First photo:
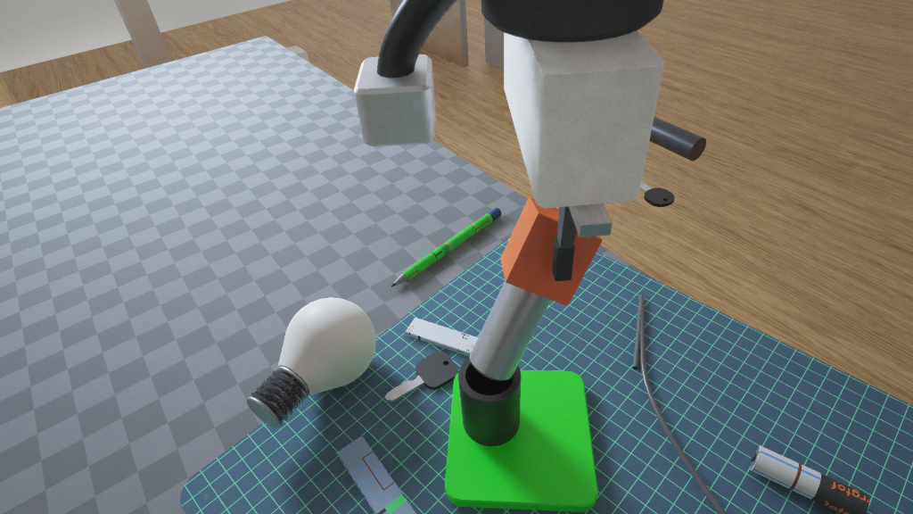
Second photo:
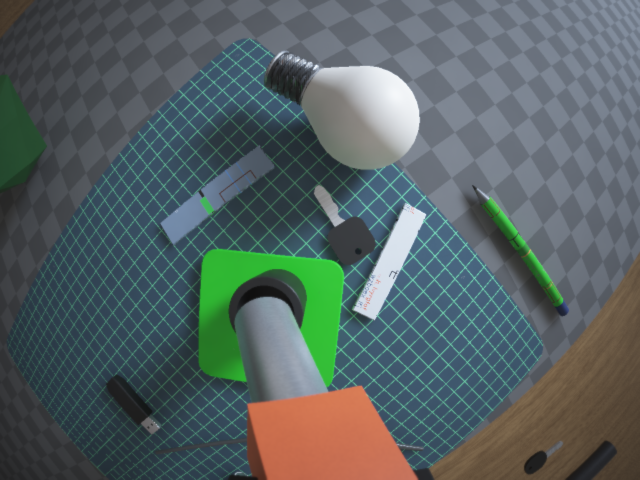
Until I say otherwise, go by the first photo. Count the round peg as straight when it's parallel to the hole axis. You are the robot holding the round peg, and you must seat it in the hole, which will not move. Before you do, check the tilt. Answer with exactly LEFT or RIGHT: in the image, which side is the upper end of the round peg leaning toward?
RIGHT
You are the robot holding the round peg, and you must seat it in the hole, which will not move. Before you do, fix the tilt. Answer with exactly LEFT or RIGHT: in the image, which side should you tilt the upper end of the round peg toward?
LEFT
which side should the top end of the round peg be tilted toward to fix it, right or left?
left
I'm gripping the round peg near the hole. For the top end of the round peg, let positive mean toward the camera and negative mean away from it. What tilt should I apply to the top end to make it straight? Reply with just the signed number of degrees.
23
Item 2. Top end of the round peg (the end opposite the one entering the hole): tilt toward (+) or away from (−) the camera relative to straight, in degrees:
-23°
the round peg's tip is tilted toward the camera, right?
yes
